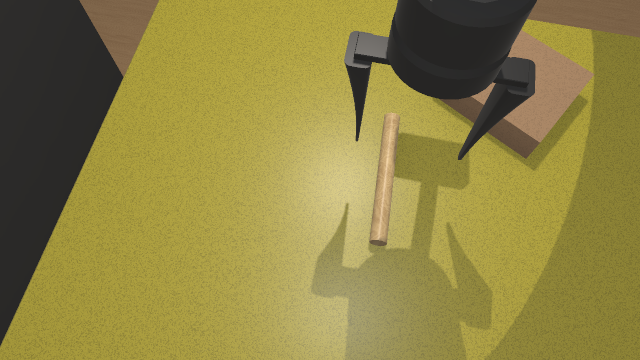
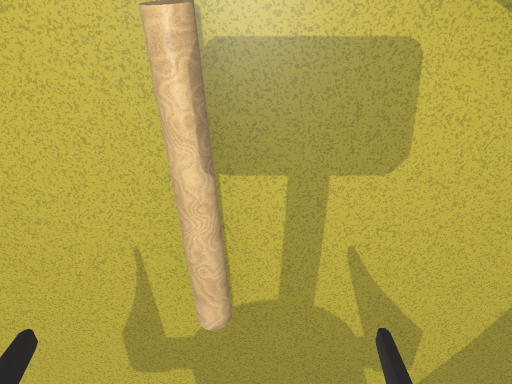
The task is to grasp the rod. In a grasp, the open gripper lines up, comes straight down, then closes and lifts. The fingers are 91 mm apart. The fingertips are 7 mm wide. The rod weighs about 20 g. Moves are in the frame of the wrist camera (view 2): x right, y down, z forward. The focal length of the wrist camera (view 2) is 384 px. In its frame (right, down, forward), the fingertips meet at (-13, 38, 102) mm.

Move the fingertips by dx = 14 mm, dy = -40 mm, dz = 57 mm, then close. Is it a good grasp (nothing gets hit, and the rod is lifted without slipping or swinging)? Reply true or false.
true
